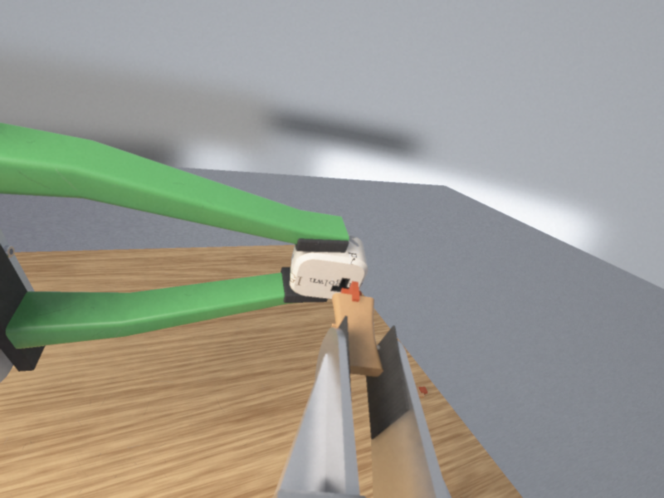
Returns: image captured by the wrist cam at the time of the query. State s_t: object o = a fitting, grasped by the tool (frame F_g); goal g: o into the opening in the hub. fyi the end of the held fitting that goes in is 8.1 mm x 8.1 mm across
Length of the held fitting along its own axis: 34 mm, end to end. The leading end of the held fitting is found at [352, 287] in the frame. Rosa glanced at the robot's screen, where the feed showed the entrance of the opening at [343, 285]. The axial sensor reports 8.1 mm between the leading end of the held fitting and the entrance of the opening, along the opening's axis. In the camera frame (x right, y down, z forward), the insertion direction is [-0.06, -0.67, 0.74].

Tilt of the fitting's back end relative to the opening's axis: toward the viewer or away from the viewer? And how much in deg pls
1 deg toward
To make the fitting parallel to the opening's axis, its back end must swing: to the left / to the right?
Right
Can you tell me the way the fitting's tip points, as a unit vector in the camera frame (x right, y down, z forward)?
[0.00, -0.66, 0.75]
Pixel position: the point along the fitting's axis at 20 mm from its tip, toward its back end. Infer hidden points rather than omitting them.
[355, 331]
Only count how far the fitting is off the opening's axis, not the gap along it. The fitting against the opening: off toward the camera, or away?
toward the camera
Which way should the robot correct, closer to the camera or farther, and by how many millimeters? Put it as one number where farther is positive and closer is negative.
+7.3 mm
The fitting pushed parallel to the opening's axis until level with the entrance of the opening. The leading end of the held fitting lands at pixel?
[350, 272]
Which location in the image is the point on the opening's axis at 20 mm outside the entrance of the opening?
[347, 325]
